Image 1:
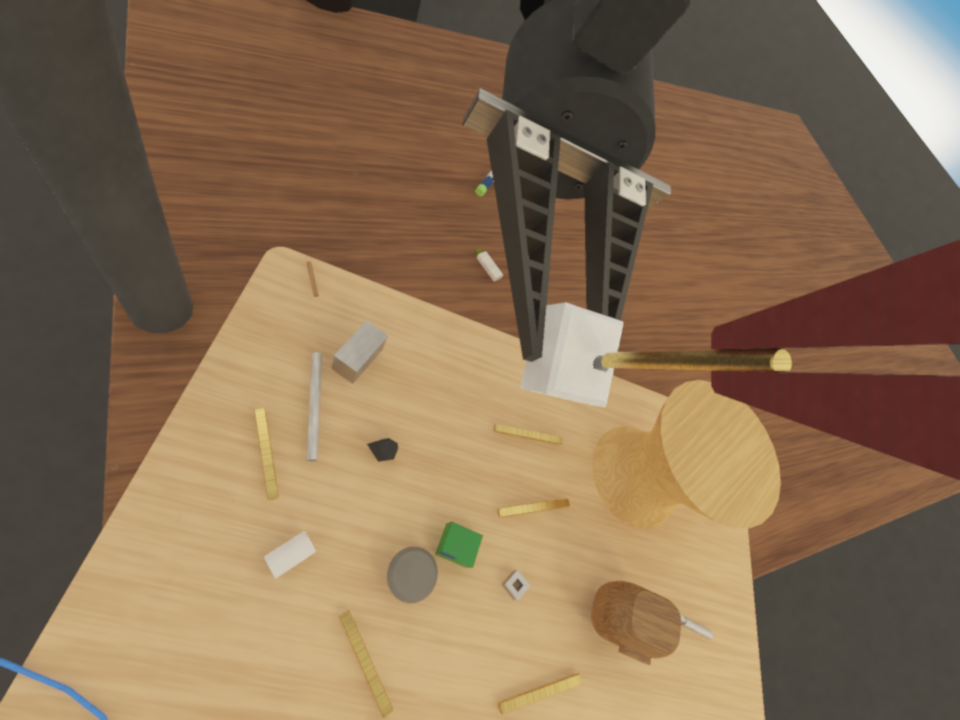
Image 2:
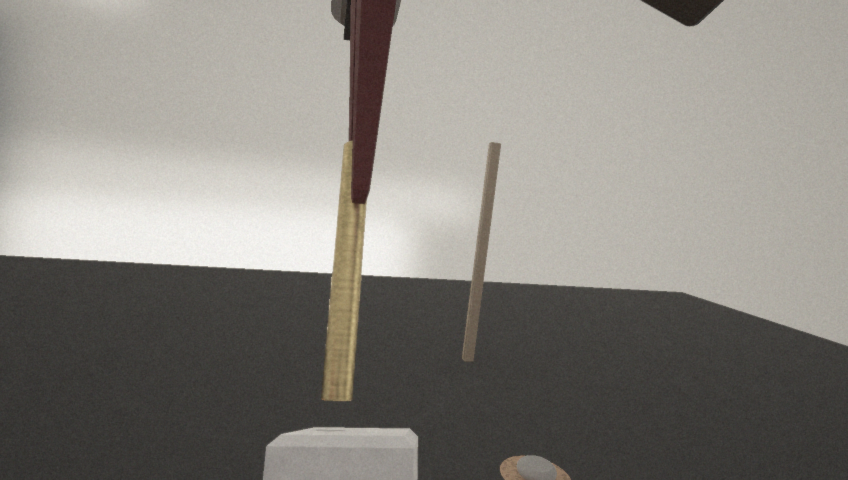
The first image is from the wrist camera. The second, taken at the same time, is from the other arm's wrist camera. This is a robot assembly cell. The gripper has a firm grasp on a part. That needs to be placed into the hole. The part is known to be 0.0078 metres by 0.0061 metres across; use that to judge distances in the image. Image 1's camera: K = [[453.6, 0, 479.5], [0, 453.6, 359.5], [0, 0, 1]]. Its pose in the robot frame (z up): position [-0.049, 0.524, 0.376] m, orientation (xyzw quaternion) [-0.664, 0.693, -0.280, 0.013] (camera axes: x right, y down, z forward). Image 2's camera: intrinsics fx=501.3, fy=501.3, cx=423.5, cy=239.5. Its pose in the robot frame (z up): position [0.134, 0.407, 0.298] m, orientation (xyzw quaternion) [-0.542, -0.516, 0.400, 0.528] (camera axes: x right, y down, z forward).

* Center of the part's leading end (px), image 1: (609, 362)
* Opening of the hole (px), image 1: (601, 364)
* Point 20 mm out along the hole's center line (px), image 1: (635, 366)
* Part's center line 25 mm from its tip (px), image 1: (655, 362)
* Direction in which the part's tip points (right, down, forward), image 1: [-0.38, 0.00, 0.93]
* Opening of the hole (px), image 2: (327, 430)
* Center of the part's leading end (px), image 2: (336, 400)
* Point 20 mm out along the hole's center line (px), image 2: (333, 347)
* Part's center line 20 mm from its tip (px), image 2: (343, 319)
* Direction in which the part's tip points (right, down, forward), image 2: [-0.04, 0.96, -0.28]
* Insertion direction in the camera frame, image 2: [-0.01, 0.95, -0.31]
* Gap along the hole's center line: 7 mm
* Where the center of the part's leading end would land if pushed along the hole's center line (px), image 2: (334, 430)
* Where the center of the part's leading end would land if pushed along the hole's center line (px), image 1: (598, 361)
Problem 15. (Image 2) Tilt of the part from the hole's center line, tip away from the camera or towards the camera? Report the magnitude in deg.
1.7 deg away
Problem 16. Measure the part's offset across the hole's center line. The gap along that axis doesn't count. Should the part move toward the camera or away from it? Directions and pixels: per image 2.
away
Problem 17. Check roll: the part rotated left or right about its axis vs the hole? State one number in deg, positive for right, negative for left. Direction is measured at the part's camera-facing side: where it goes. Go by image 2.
+13.1
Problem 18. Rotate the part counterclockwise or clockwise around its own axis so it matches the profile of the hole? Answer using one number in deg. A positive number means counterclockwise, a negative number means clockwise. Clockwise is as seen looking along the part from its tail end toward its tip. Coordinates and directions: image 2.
-13.1
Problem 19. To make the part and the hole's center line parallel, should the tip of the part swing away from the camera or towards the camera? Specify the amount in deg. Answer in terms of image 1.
1.0 deg towards
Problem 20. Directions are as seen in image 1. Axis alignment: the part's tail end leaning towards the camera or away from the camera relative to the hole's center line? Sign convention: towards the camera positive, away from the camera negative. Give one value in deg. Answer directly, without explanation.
+1.0
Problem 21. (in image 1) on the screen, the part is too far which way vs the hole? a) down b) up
b
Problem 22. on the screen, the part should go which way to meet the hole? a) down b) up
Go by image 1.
a
